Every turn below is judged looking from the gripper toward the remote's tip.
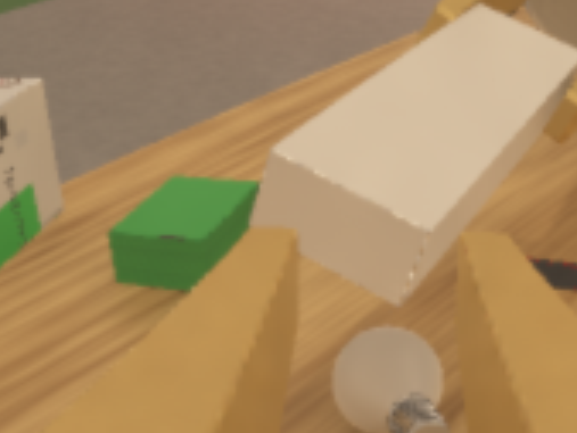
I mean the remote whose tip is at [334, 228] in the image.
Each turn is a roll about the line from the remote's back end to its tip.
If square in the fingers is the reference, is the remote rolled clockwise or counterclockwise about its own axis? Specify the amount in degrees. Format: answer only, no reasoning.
Clockwise, 8 degrees
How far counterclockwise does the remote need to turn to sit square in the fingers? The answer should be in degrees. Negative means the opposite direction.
+8
